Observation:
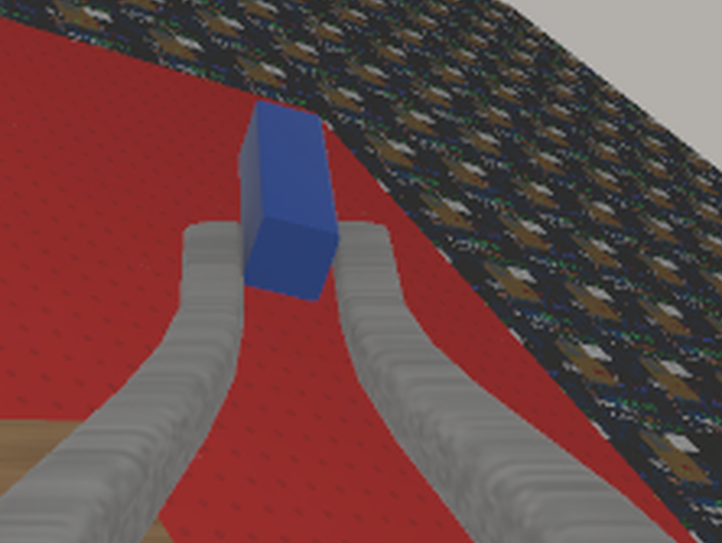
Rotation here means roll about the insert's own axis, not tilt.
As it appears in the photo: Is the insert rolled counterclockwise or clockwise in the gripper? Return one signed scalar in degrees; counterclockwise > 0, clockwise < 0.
-15.7
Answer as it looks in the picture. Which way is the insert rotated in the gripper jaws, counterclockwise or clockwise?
Clockwise
